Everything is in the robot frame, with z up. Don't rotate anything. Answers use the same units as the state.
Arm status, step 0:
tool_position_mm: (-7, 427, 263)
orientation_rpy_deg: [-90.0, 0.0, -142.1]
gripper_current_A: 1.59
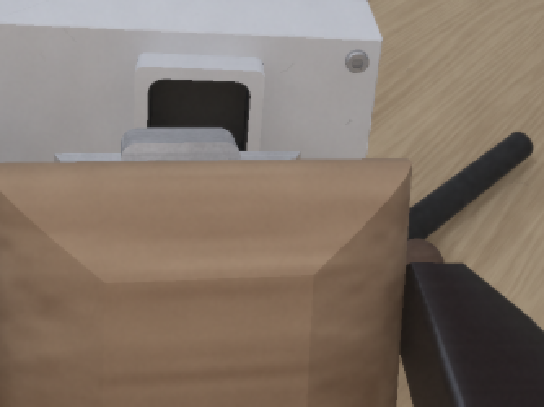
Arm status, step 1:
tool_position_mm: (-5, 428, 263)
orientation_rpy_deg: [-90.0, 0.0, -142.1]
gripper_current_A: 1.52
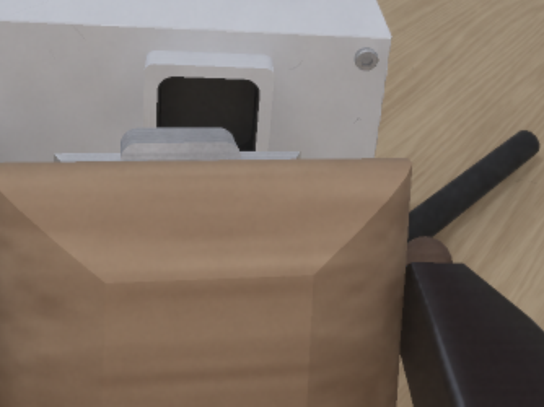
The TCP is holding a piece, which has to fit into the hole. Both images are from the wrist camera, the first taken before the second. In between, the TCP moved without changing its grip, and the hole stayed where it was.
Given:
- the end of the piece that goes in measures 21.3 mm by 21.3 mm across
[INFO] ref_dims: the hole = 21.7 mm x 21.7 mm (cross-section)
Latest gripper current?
1.52 A
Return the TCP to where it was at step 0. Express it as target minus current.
(-2, -1, 0)
